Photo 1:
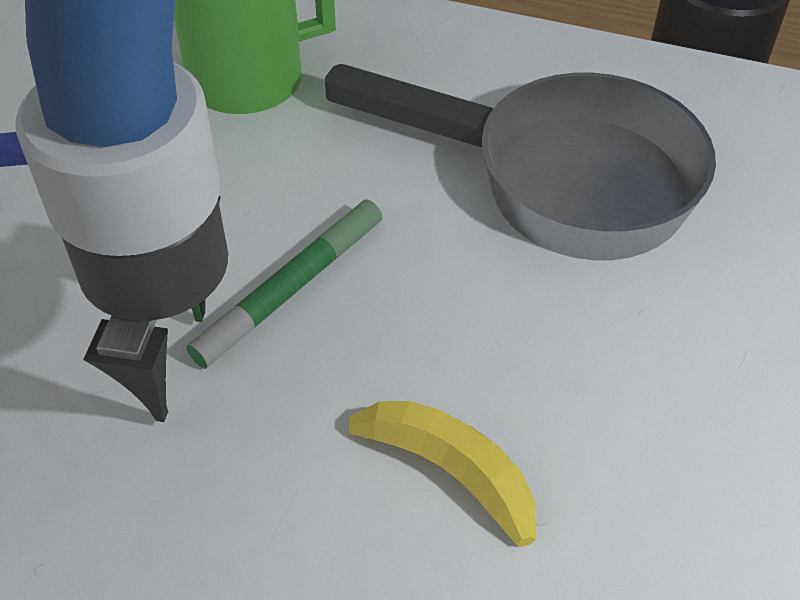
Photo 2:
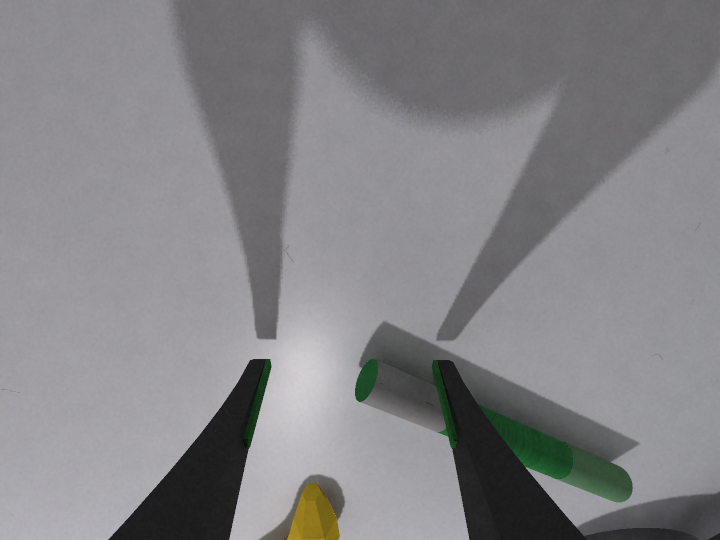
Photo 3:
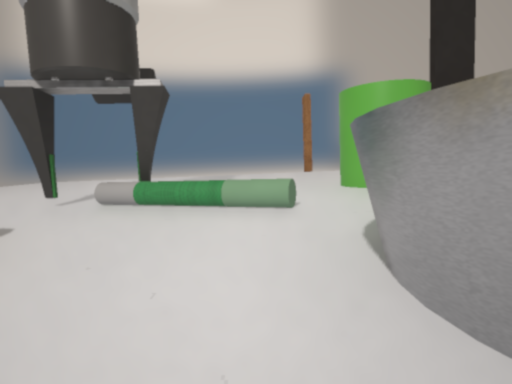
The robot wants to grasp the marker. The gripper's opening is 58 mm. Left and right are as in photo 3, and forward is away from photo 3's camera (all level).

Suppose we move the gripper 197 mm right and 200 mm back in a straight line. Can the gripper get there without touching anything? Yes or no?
No
